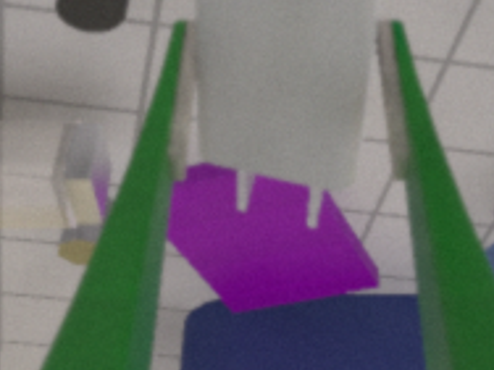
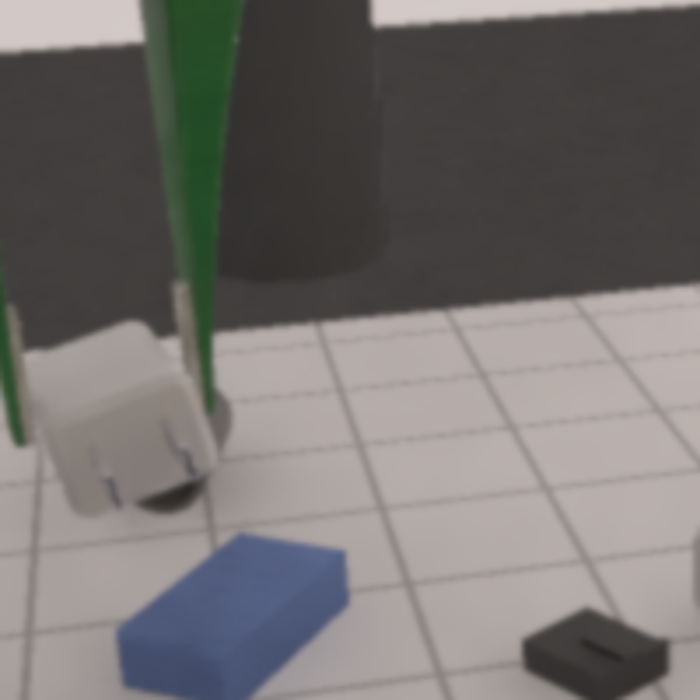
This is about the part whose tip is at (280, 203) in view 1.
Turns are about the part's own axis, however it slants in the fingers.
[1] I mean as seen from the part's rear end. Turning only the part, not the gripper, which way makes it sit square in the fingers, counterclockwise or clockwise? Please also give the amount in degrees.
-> counterclockwise, 12.3°

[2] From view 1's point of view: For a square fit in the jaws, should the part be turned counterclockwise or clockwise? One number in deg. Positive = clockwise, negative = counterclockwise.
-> -12.3

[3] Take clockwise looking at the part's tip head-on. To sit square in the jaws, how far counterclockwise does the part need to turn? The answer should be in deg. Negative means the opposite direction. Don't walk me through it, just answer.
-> -12.3
